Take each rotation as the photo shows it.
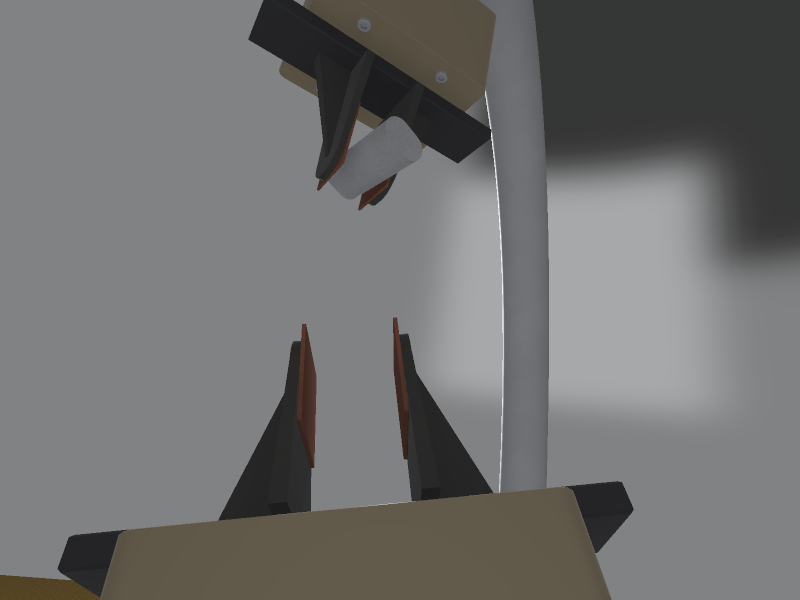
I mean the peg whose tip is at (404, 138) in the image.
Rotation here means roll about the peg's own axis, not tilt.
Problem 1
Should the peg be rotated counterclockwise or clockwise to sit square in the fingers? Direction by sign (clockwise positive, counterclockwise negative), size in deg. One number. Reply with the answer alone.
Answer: -20
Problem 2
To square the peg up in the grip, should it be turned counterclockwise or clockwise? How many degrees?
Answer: Counterclockwise, 20 degrees
